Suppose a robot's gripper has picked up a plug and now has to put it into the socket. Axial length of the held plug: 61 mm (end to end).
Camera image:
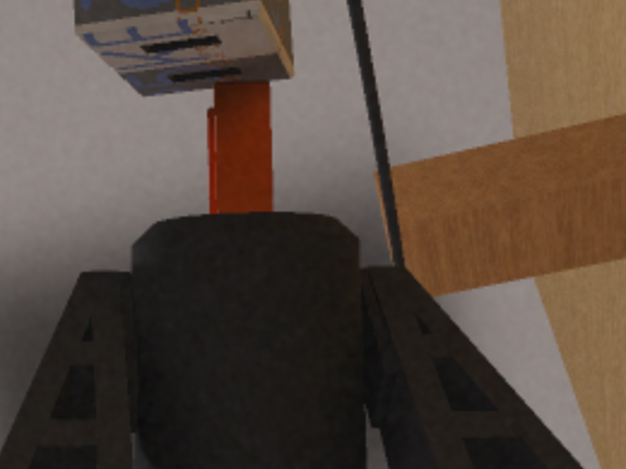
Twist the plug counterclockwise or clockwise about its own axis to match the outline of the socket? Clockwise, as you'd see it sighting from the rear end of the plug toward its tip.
Counterclockwise
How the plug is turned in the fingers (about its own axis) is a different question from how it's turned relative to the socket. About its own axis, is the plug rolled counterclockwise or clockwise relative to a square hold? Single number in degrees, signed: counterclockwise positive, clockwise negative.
3
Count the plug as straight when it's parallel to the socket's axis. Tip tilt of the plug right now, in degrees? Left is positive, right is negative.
-2°
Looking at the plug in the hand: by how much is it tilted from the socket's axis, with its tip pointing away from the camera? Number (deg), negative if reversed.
0
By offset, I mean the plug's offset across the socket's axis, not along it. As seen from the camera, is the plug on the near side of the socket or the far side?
far
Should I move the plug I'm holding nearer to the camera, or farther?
I should move it nearer.
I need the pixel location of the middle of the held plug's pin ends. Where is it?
[236, 95]
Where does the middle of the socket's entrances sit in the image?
[193, 60]
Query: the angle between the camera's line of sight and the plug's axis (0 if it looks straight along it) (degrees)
77°
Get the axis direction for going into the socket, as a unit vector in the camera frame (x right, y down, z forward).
[-0.05, -0.99, 0.09]
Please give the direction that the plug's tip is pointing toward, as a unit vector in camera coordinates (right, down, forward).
[-0.02, -1.00, 0.08]
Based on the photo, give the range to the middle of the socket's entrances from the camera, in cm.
13.1 cm
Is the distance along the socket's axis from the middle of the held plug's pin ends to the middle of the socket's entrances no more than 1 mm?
Yes
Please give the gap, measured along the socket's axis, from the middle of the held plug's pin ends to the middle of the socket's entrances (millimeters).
0 mm
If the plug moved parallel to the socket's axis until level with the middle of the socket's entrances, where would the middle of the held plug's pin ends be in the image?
[236, 92]
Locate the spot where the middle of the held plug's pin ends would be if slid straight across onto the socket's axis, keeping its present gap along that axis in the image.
[193, 63]
